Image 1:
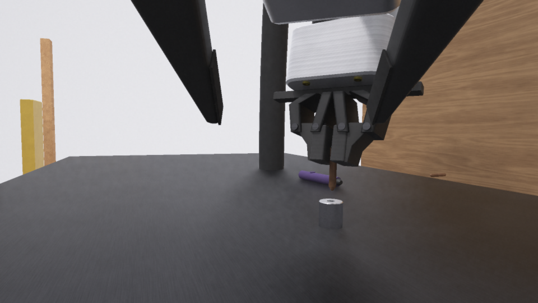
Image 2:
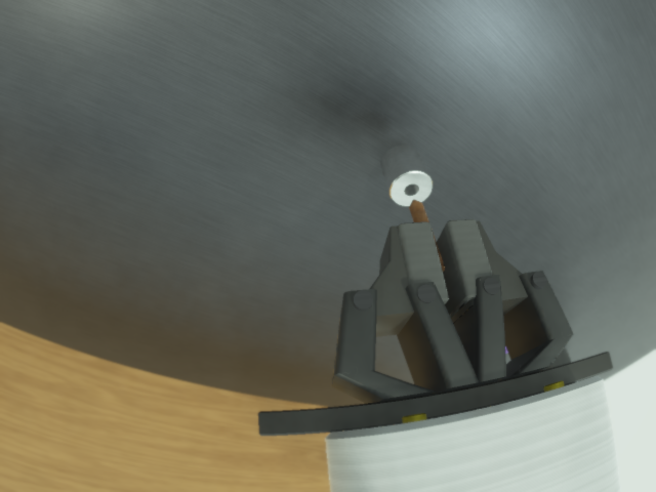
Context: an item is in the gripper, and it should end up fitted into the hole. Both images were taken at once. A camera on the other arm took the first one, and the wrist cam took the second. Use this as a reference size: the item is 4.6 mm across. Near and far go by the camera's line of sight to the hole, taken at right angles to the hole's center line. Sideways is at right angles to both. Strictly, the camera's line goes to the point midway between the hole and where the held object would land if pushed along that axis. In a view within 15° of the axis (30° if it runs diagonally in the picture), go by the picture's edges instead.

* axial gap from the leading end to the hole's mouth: 7.1 mm
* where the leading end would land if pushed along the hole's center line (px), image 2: (408, 186)
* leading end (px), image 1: (332, 190)
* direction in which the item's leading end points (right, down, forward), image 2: [-0.09, -0.78, 0.62]
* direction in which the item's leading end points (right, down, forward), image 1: [-0.03, 1.00, 0.02]
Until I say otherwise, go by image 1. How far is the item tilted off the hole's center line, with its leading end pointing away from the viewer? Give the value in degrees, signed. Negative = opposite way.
-3
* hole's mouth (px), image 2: (411, 190)
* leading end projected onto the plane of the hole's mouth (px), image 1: (331, 201)
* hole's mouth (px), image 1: (331, 201)
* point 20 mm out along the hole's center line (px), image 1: (331, 170)
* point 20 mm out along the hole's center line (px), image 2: (427, 232)
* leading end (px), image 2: (413, 200)
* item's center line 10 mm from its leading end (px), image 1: (332, 175)
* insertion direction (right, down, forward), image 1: [-0.01, 1.00, 0.07]
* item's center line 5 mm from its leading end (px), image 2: (417, 211)
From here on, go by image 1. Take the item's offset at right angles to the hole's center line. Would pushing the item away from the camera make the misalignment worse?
No
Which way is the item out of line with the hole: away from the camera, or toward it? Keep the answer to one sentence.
It is out of line toward the camera.
